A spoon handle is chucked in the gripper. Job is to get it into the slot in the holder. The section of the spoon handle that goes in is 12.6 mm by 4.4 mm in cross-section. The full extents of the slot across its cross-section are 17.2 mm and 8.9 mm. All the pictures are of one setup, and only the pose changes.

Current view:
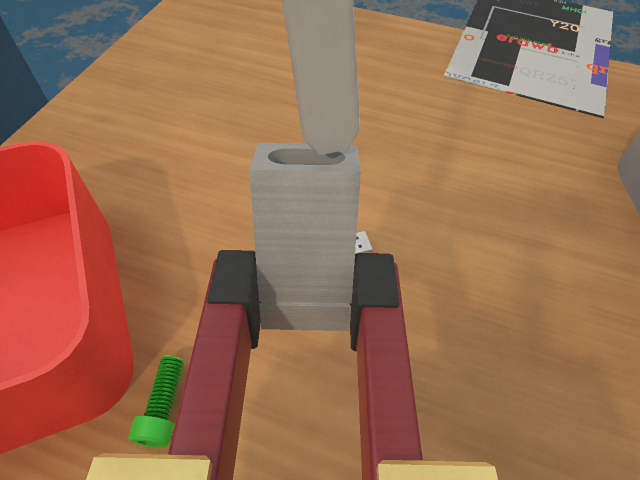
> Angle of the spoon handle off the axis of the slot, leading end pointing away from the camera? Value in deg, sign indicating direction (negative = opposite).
8
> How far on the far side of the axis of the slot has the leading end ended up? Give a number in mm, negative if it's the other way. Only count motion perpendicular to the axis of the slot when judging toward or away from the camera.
-0.2
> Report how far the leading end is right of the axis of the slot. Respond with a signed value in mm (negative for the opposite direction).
5.8
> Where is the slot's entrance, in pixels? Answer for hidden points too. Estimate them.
(306, 156)
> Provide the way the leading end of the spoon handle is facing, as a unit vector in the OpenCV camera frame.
[0.11, 0.75, 0.66]

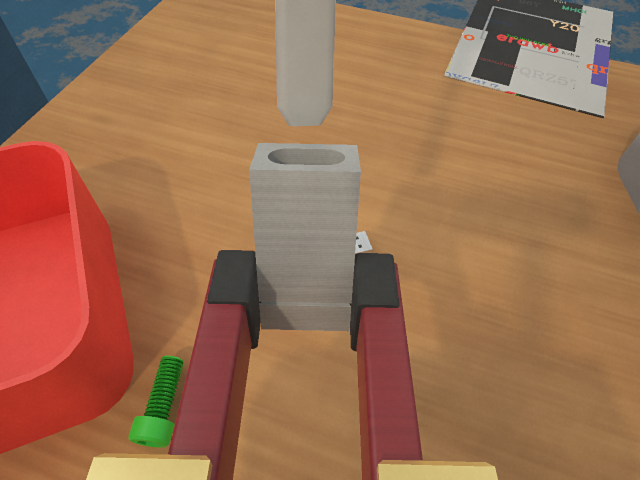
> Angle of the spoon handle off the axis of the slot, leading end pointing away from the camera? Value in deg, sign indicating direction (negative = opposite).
-9
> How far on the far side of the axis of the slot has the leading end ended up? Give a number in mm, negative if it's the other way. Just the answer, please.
6.0
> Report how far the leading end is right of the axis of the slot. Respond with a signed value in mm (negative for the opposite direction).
-0.3
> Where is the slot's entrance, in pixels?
(306, 156)
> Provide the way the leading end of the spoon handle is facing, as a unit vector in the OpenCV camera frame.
[-0.02, 0.91, 0.41]

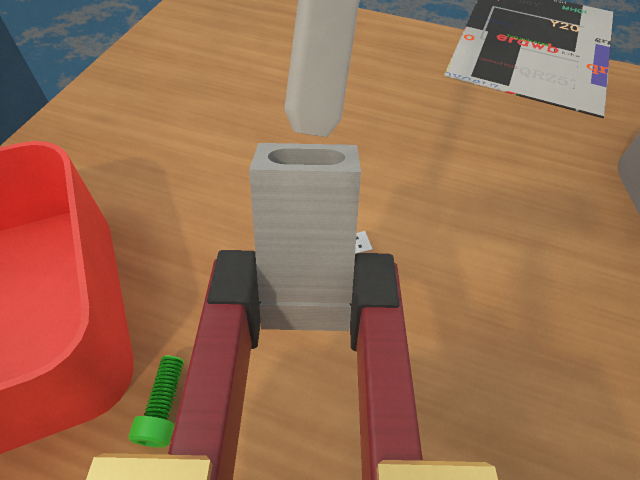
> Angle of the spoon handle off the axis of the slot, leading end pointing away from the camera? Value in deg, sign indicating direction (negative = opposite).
-21
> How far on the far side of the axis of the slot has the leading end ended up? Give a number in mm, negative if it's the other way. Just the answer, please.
-5.4
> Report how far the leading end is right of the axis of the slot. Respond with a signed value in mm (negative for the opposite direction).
0.9
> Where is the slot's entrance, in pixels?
(306, 156)
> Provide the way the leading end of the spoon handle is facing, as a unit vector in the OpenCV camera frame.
[-0.15, 0.97, 0.20]

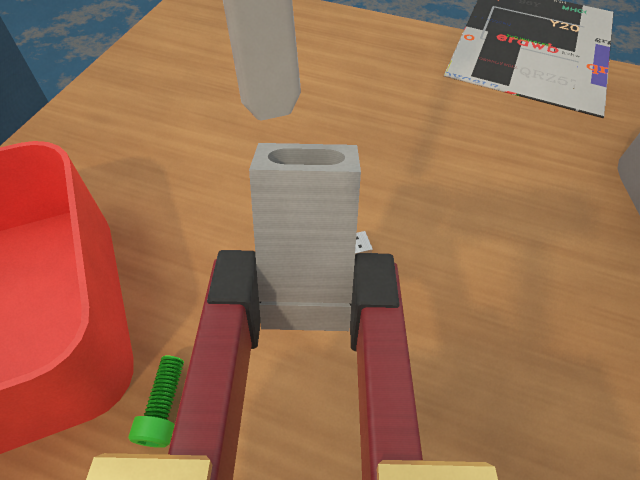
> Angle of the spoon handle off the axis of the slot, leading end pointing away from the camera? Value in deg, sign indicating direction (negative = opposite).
5
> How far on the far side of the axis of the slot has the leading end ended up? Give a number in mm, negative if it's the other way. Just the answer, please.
0.7
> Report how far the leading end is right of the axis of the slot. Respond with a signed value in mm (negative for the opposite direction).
-6.8
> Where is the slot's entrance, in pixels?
(306, 156)
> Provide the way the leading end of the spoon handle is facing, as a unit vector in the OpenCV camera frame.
[0.07, 0.78, 0.62]

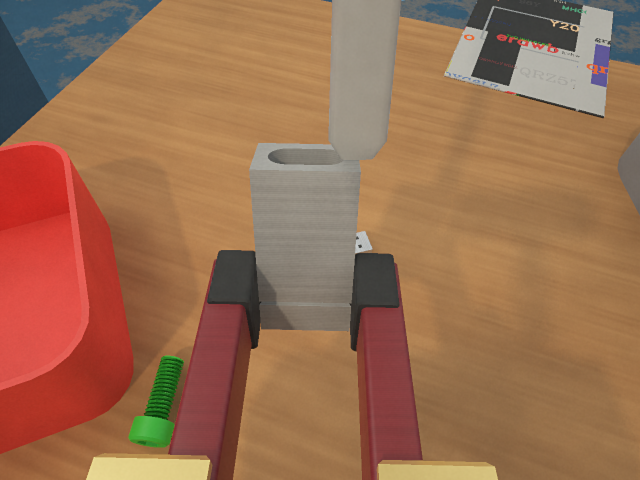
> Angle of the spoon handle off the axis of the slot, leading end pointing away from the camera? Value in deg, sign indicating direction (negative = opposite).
0
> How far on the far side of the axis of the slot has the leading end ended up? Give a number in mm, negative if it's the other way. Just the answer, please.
-0.8
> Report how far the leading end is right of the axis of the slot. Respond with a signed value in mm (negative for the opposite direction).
11.1
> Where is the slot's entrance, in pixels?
(306, 156)
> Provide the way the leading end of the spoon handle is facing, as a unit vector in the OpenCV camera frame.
[-0.02, 0.84, 0.55]

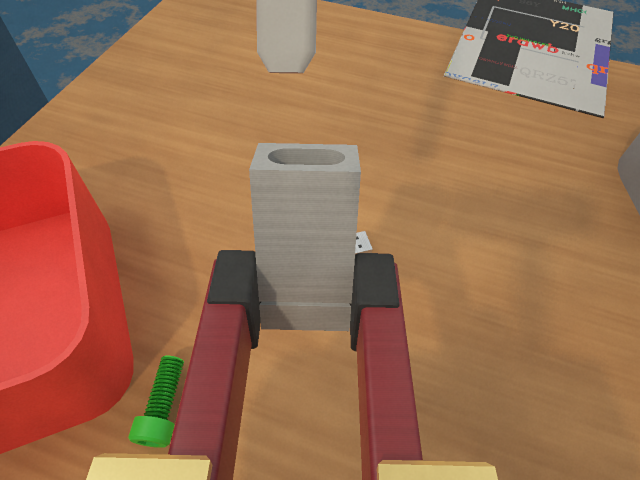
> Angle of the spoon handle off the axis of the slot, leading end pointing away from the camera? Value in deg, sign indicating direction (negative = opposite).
-18
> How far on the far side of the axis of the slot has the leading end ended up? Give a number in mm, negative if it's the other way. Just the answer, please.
5.9
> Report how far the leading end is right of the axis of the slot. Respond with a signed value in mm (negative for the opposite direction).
-4.2
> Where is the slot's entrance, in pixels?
(306, 156)
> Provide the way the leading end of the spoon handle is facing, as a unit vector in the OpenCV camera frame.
[-0.03, 0.97, 0.26]

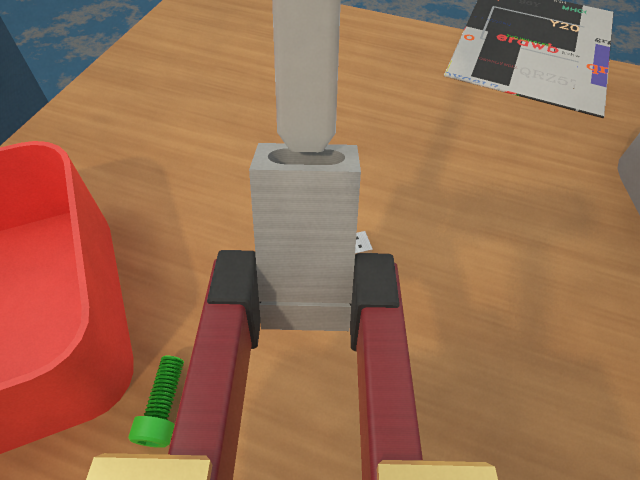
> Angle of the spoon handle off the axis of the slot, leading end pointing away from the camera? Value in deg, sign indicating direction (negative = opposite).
0
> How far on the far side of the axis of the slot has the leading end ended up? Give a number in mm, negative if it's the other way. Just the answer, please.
0.0
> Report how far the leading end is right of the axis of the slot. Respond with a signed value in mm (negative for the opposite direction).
0.0
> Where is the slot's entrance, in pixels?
(306, 156)
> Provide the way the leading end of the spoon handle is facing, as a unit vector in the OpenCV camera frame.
[-0.02, 0.84, 0.55]
